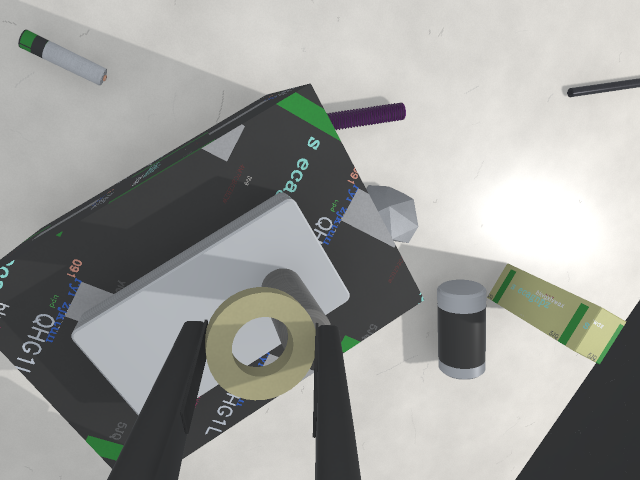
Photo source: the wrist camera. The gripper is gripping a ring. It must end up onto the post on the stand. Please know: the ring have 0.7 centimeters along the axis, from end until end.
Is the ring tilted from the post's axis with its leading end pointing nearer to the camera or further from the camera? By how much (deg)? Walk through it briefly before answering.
If it were straight, the ring would be seen about 26° from end-on
It's seen about 21° from end-on
Its tail end leans 26 - 21 = 5° nearer to the camera, so its leading end points further from the camera
Answer: Further, 5°

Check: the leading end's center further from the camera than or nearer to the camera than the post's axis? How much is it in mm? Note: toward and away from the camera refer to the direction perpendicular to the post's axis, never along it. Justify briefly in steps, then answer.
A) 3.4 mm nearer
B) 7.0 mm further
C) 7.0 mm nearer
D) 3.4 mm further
Leading end at (259, 338), post at (307, 336)
Gap along the axis ≈ 1.9 mm
Pushed straight on, it lands at (258, 336)
Its miss has a component of 20.3 px nearer to the camera
Scale that way ≈ 2.92 px/mm
Offset = 20.3 / 2.92 = 7.0 mm
Answer: C

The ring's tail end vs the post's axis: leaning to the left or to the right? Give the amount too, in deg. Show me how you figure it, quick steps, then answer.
Leading end at (259, 338)
10 mm back along its center line: (264, 350)
If it were straight, that would be at (263, 353)
The difference has a component of 2.3 px to the right
At about 3.62 px/mm, that's 2.3 / 3.62 = 0.6 mm
Its tail end leans asin(0.6 / 10) = 3° that way, so its leading end points to the left
Answer: Right, 3°

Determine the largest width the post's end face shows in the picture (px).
42 px

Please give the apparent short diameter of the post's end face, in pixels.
37 px

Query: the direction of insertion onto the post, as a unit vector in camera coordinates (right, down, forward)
[-0.25, -0.24, 0.94]

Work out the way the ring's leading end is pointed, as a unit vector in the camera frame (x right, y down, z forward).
[-0.28, -0.13, 0.95]

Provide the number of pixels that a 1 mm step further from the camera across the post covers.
2.9
